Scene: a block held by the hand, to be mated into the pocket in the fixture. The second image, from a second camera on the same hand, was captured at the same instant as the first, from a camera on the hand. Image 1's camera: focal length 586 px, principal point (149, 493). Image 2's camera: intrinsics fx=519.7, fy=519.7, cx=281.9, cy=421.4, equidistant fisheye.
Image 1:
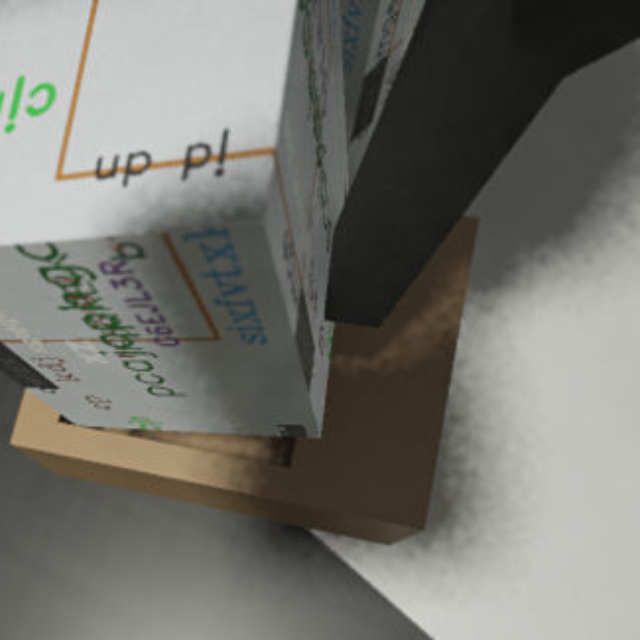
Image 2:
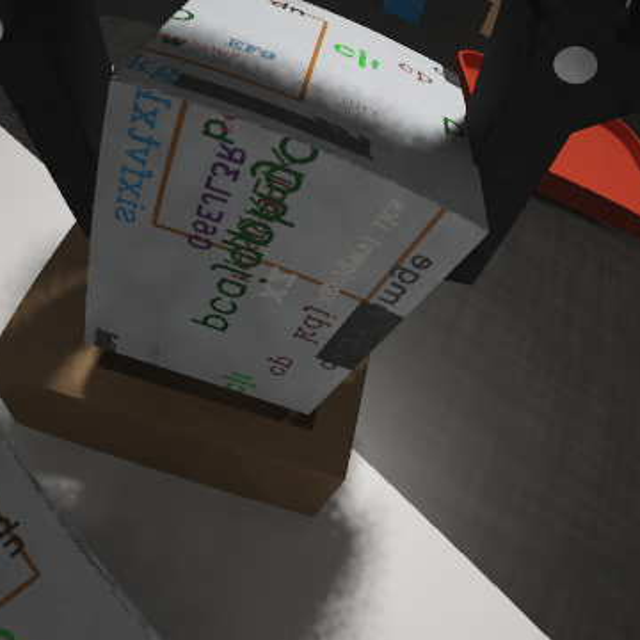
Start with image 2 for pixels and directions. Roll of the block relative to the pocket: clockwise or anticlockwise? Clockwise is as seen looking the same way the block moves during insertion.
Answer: anticlockwise

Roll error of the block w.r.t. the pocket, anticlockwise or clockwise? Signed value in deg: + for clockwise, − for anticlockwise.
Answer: -5

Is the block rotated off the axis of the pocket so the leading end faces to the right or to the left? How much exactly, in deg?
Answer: 11° left

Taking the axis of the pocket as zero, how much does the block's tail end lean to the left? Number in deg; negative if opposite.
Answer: -11

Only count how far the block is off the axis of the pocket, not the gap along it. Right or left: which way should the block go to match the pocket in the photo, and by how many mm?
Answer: Right, 3 mm

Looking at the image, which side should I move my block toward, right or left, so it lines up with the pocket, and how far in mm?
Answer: Right, 3 mm

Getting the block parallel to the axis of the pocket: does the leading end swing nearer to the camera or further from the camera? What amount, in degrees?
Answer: 2° nearer

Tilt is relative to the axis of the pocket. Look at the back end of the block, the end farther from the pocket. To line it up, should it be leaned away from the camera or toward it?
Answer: Away
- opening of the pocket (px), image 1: (196, 332)
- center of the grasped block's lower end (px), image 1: (207, 314)
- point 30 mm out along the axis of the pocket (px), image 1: (175, 232)
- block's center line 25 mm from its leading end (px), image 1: (160, 221)
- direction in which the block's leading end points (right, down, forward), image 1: [0.35, 0.22, 0.91]
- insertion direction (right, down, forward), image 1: [0.17, 0.18, 0.97]
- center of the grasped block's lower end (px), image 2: (224, 289)
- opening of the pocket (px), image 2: (234, 311)
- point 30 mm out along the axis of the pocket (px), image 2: (252, 200)
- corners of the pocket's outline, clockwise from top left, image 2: (174, 220), (350, 271), (312, 431), (95, 366)
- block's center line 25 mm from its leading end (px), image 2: (264, 200)
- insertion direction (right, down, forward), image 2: [-0.17, 0.43, 0.88]
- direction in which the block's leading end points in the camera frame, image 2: [-0.34, 0.37, 0.86]
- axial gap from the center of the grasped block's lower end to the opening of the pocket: 7 mm
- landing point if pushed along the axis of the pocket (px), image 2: (221, 309)
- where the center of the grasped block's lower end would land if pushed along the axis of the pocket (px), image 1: (210, 332)

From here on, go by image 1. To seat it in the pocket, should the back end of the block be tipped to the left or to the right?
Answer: right

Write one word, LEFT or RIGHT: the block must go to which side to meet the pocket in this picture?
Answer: LEFT
